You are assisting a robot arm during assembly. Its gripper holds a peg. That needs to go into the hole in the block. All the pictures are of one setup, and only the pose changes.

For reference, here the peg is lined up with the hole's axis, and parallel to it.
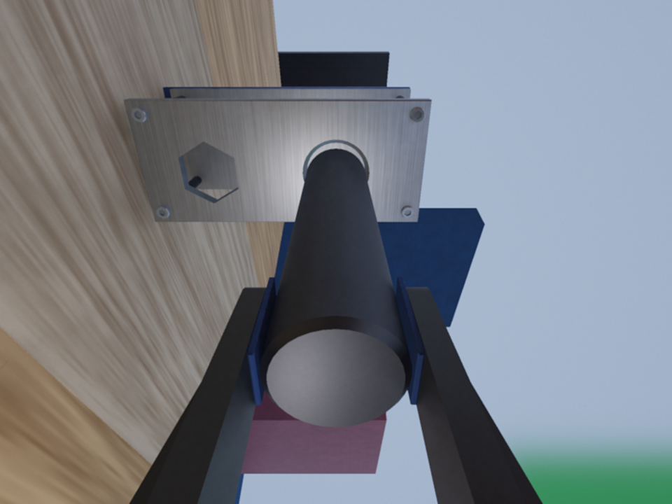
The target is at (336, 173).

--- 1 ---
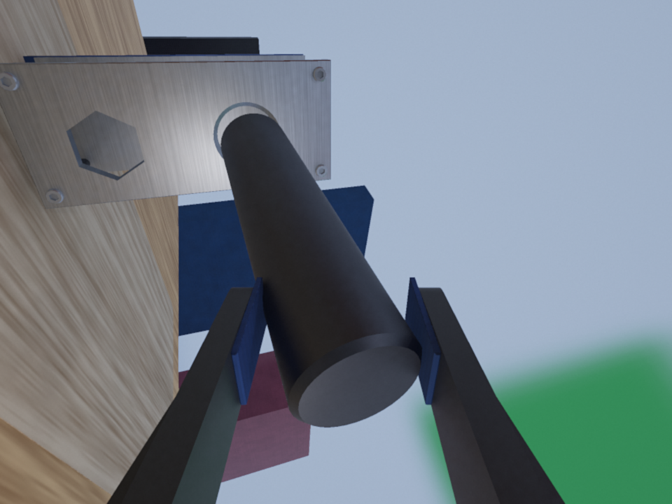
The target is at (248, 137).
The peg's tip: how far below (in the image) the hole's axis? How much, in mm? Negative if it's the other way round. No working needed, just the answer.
-2.0

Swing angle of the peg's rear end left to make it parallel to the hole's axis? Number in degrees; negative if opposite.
2

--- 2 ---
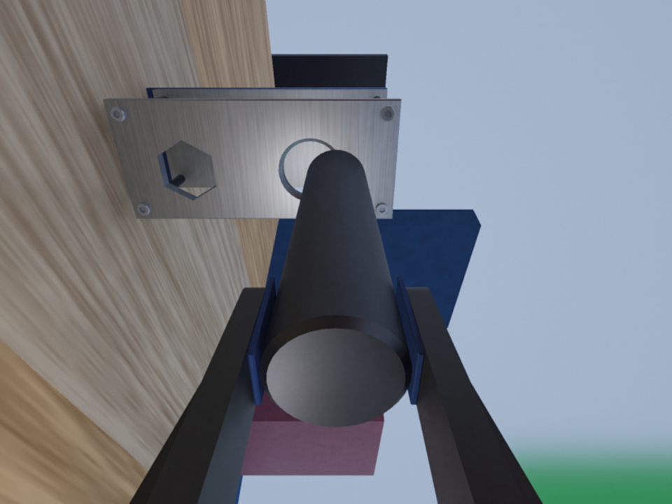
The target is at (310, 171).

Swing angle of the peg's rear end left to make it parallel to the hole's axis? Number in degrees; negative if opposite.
0

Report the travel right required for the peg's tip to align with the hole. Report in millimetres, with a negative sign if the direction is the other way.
-11.3

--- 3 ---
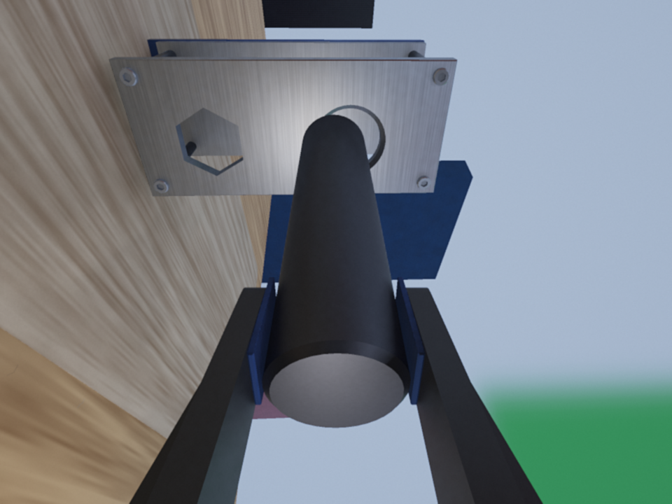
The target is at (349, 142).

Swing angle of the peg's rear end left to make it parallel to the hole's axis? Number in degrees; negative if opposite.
-2

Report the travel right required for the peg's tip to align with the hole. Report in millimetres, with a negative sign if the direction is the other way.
6.7

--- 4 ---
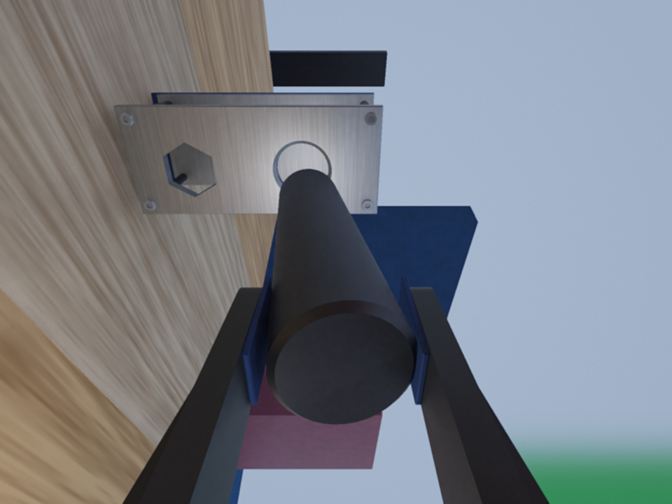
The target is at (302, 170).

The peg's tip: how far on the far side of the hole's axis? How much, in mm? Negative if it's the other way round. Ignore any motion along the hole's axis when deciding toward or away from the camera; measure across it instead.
2.2

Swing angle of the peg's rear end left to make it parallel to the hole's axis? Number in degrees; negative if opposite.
5

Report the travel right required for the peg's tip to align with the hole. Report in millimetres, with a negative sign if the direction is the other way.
-5.6

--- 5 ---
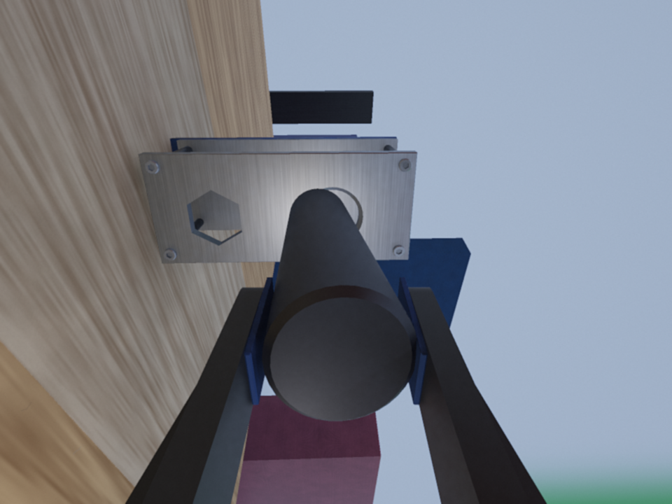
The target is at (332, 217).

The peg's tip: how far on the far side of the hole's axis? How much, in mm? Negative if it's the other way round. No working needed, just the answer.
-4.6

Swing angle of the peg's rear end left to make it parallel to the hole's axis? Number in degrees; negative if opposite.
3

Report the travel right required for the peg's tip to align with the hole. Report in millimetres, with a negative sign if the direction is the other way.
6.7

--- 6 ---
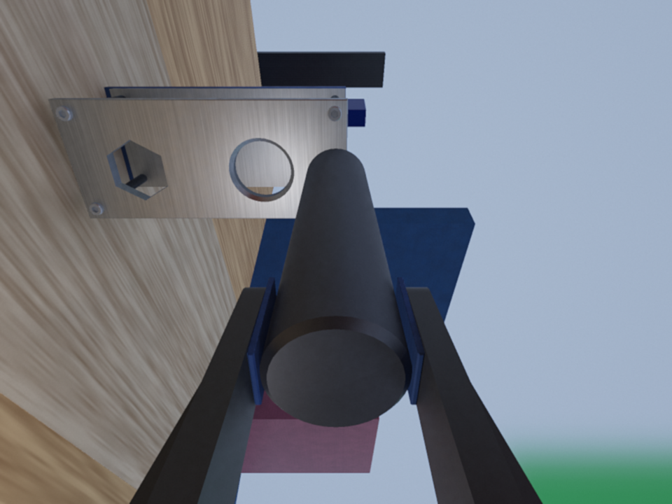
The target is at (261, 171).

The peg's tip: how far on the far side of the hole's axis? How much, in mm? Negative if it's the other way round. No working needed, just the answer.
-11.5

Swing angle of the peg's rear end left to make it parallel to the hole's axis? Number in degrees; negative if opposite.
0

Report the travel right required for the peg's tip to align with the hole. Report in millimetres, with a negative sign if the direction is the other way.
-31.8

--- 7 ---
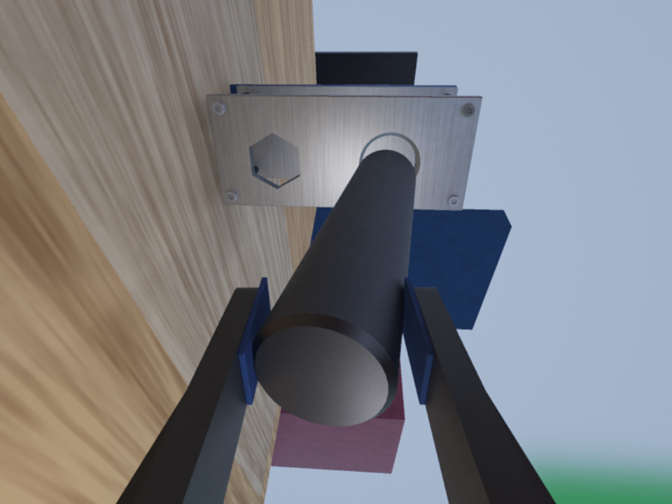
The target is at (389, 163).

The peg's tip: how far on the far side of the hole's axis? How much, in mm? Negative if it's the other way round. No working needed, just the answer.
-1.3

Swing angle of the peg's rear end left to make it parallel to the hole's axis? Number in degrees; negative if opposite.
-8

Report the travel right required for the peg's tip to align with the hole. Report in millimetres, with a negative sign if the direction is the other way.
3.1
